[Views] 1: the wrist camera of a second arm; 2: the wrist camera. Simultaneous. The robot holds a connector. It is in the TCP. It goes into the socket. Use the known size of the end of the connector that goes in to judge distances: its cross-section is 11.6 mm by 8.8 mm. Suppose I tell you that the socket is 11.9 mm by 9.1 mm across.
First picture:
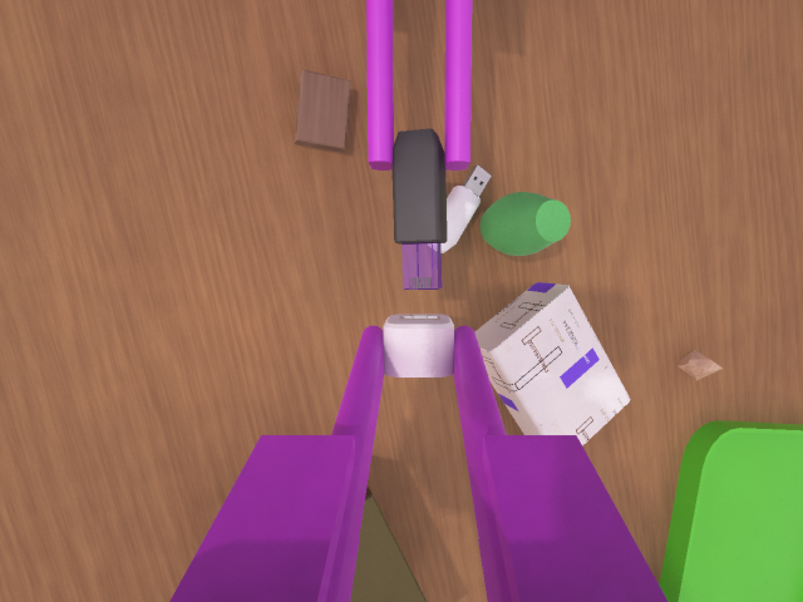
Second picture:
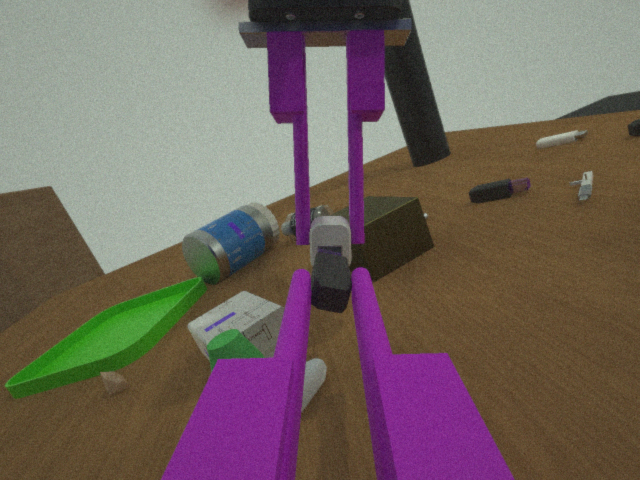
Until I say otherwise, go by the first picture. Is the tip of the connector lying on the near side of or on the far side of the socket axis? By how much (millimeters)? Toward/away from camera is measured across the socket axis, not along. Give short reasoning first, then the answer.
The first picture: tip at [422, 289], socket at [419, 317]
The second picture: tip at [328, 256], socket at [330, 253]
Let g be the gap along the axis, d the offset away from the first picture's camera, and s the offset to the right in the first picture
s ≈ 1.0 mm
In the first picture it looks 9.3 mm out along the axis: 0.99 g + 0.13 d = 9.3
In the second picture it looks 1.6 mm out along the axis: 0.31 g + 0.95 d = 1.6
Solving: g = 9.6 mm, d = -1.4 mm
Final answer: near side, 1.4 mm

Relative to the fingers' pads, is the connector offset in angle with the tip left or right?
right

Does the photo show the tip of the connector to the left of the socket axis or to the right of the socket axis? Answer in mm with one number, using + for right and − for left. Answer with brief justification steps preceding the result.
Tip at [422, 289], socket at [419, 317]
Gap along the axis ≈ 9.6 mm
Pushed straight in, it lands at [422, 318]
Its miss has a component of 2.9 px right
Scale that way ≈ 3.02 px/mm
Offset = 2.9 / 3.02 = 1.0 mm
Final answer: 1.0

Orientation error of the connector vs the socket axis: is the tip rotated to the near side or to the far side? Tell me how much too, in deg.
near side, 1 degree

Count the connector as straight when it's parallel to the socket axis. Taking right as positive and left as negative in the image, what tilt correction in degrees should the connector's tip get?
-2°

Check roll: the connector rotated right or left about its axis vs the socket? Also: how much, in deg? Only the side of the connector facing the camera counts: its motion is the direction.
left, 14 degrees
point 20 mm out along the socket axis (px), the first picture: [419, 257]
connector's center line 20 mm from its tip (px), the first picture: [421, 227]
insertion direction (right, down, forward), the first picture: [0.00, 0.99, 0.11]
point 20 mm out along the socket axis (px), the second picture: [330, 266]
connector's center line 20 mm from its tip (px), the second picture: [329, 271]
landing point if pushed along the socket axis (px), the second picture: [328, 250]

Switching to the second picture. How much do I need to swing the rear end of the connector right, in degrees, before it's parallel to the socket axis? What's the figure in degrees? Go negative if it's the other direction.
-2

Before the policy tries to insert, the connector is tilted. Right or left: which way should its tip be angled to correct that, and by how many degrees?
Right, 2 degrees

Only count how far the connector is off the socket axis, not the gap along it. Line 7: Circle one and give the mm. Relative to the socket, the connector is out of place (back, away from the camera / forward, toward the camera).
Forward, toward the camera, 1.5 mm

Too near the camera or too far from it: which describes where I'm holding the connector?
Too near the camera.
